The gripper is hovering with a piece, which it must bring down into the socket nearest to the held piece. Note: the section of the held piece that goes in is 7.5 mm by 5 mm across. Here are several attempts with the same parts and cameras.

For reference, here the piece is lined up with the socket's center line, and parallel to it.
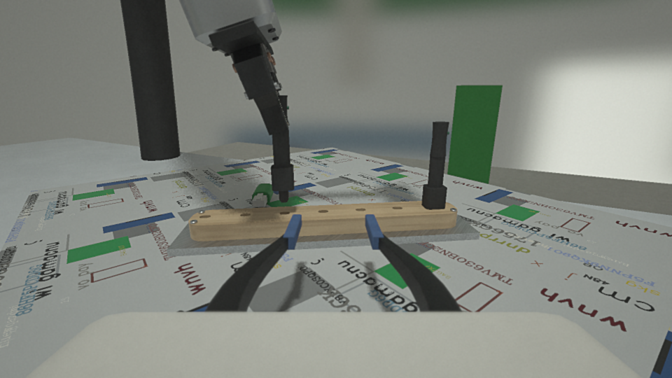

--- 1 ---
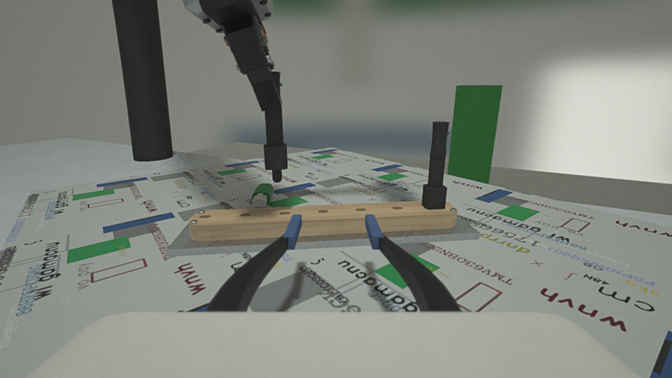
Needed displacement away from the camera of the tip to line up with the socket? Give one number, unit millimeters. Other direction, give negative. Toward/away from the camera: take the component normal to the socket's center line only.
-2

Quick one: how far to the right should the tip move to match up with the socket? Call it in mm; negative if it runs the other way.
4

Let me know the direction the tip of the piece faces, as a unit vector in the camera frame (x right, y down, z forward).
[0.01, 0.96, 0.27]
